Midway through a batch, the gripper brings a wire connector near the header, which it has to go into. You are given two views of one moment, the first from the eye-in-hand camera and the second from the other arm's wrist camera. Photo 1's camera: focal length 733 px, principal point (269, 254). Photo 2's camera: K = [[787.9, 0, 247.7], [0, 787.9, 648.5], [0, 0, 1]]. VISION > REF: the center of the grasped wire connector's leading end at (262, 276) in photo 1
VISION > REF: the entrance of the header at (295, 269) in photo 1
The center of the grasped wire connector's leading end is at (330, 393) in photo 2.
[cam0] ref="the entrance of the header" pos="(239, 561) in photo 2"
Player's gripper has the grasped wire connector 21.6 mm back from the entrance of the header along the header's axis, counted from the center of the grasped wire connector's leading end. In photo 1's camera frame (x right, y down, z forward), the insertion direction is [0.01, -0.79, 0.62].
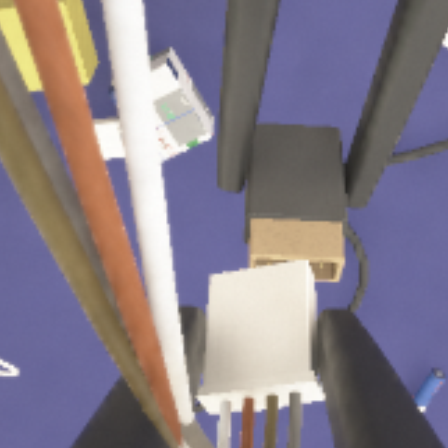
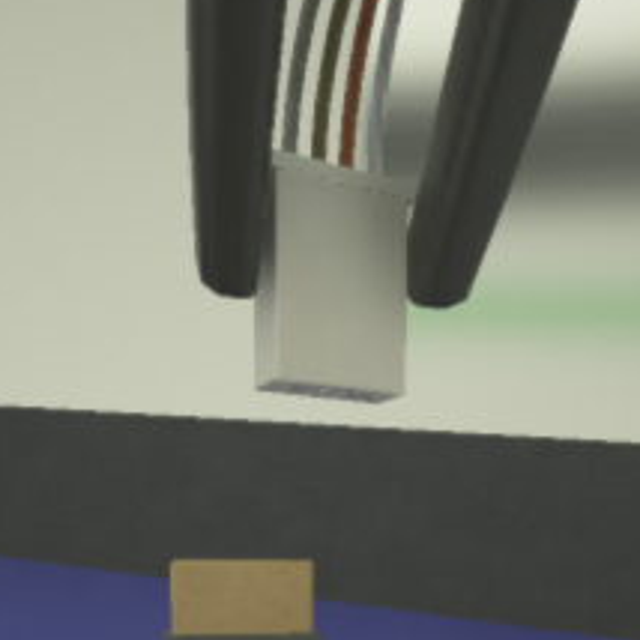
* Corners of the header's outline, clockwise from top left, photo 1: (255, 258), (339, 262), (335, 279), (253, 275)
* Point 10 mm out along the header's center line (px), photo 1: (296, 303)
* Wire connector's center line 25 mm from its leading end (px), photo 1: (260, 389)
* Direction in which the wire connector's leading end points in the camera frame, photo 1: [0.01, -0.79, 0.62]
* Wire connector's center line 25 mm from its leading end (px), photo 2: (331, 193)
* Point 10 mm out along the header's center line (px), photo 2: (239, 500)
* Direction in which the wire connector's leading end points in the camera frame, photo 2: [0.00, 1.00, 0.10]
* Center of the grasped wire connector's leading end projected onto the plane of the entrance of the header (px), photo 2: (329, 558)
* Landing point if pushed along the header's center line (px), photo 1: (263, 195)
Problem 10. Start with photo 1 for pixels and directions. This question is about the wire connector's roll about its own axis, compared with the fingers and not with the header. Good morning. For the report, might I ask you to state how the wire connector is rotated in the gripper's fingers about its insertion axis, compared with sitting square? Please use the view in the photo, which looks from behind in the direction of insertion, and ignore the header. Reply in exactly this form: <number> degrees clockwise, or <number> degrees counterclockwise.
17 degrees counterclockwise
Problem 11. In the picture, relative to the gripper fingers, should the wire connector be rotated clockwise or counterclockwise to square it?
It should be rotated clockwise.
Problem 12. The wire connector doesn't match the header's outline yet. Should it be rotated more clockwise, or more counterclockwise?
It should be rotated more clockwise.
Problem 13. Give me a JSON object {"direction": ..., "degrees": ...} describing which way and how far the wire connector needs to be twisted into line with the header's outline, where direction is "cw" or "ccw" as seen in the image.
{"direction": "cw", "degrees": 20}
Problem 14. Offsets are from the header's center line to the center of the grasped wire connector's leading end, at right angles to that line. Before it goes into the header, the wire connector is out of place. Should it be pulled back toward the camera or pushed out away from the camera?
Pushed out
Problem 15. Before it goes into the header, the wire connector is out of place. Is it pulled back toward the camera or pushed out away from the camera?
Pulled back
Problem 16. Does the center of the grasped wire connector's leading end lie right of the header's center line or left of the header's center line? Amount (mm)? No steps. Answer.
Left, 7.3 mm
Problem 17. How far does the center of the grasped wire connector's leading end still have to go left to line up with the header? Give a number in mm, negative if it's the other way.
-7.3
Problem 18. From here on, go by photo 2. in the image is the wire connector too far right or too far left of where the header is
too far right
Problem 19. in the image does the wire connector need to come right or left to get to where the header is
left
